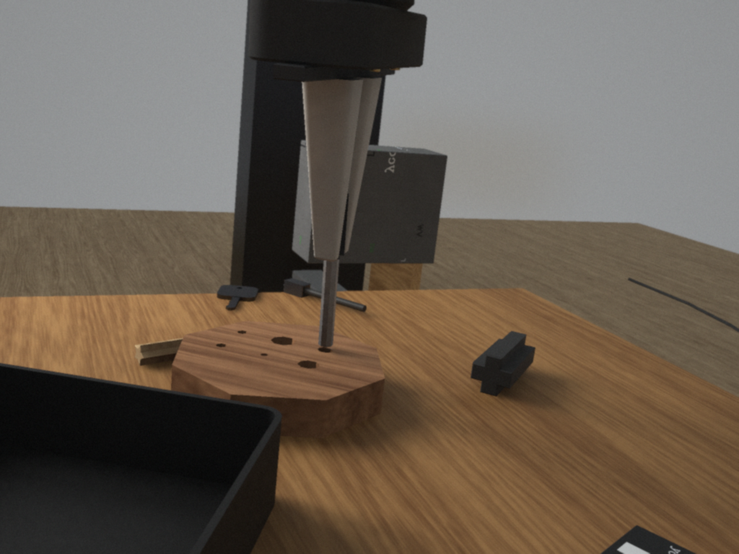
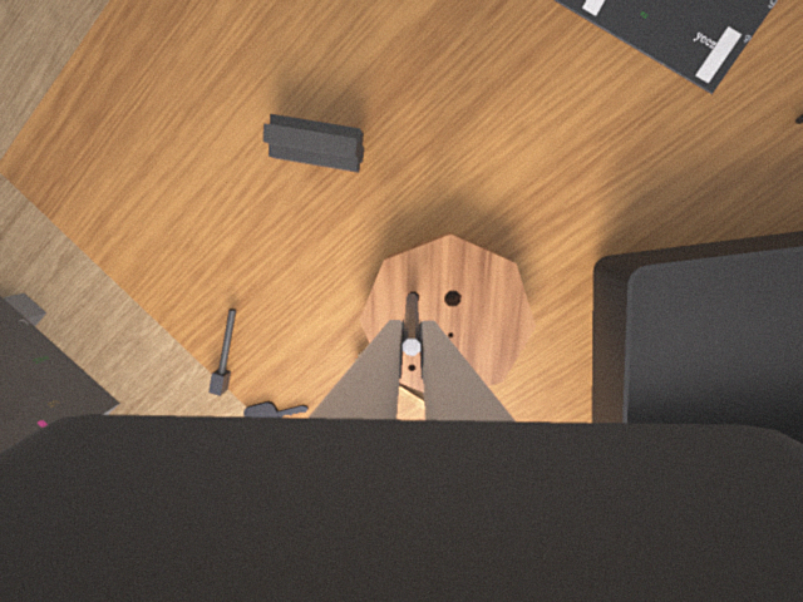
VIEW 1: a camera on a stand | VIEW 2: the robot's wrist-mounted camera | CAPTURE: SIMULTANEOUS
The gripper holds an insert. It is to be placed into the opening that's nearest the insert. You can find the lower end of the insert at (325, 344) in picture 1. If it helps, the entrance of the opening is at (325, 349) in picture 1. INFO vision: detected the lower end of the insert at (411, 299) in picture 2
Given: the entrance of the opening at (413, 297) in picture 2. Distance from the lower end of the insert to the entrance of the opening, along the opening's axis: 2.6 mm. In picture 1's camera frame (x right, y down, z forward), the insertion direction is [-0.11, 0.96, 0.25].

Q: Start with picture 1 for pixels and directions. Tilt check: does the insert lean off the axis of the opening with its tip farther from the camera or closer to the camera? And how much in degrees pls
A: 2.4° farther
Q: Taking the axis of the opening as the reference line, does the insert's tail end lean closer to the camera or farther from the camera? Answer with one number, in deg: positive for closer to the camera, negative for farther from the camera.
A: 2.4
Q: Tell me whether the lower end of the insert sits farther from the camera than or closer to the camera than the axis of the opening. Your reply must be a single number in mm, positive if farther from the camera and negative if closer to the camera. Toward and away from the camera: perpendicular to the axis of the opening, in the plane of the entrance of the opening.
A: 0.9
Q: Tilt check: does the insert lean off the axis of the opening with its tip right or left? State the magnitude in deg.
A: 1.4° right
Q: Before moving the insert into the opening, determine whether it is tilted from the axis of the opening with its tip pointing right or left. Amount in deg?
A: 1.4° right
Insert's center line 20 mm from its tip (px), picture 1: (328, 308)
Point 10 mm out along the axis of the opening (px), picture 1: (327, 331)
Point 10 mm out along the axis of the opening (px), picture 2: (412, 302)
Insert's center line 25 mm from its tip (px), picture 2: (411, 313)
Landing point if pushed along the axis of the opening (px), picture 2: (412, 298)
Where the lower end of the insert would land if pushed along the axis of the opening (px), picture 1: (325, 349)
